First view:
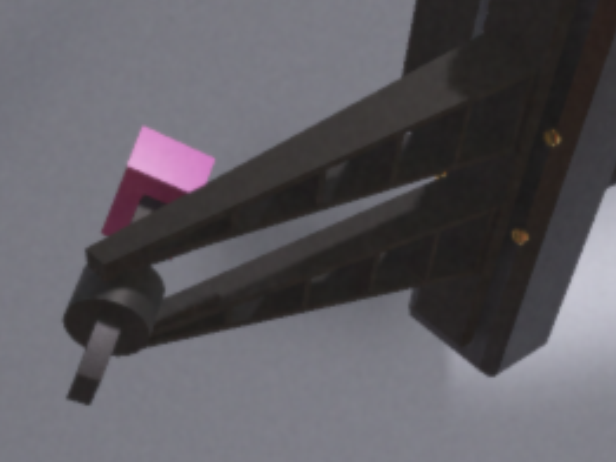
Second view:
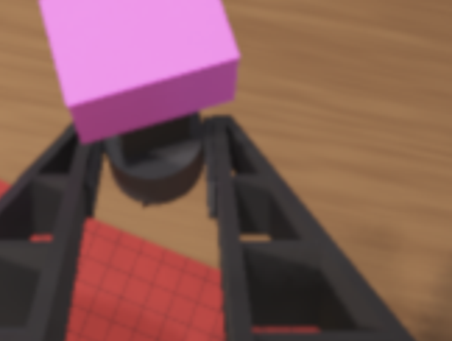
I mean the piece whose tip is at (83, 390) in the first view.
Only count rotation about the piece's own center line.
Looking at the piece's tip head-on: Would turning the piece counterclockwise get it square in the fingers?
yes
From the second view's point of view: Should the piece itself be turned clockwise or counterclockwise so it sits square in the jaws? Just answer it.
clockwise
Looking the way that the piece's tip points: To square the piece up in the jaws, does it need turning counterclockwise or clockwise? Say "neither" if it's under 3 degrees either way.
clockwise
